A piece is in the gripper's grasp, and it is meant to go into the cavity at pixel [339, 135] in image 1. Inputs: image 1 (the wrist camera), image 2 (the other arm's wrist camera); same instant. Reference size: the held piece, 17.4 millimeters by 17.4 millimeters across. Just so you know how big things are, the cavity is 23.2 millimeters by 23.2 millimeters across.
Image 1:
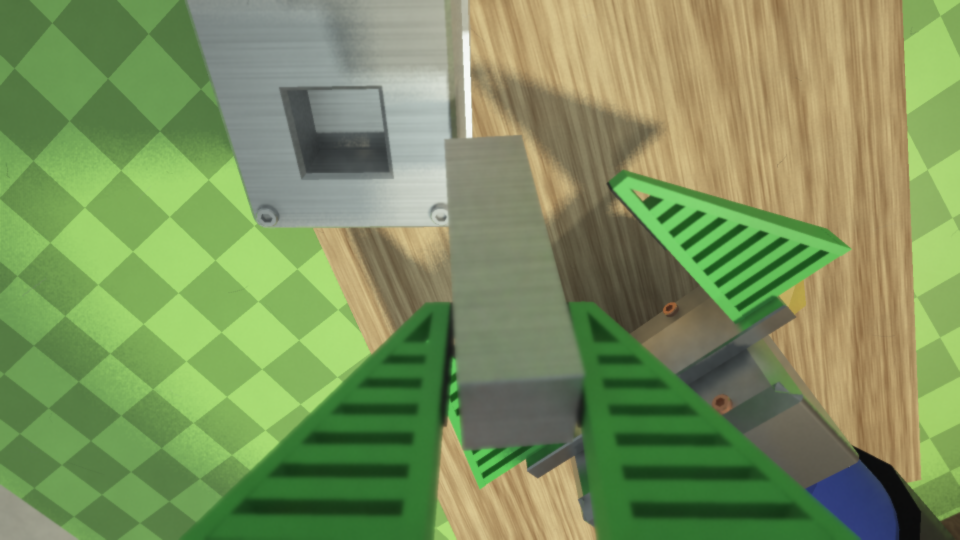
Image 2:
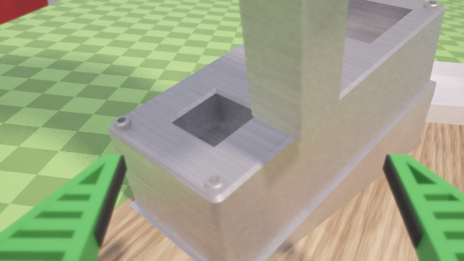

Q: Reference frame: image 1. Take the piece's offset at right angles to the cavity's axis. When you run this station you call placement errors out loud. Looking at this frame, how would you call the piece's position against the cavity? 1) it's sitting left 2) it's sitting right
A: 2
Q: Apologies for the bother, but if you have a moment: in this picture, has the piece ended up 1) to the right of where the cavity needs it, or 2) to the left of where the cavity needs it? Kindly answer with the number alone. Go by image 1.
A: 1
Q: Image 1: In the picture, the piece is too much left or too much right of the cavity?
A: Too much right
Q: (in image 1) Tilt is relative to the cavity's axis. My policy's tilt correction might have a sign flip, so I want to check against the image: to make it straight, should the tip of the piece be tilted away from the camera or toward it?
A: The tip should be tilted away from the camera.
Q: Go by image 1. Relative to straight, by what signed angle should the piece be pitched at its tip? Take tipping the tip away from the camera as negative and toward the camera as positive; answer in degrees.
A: -3°
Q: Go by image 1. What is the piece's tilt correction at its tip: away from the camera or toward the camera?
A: The tip needs 3° away from the camera.
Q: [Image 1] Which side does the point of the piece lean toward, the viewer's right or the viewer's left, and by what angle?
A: The viewer's left, 7°
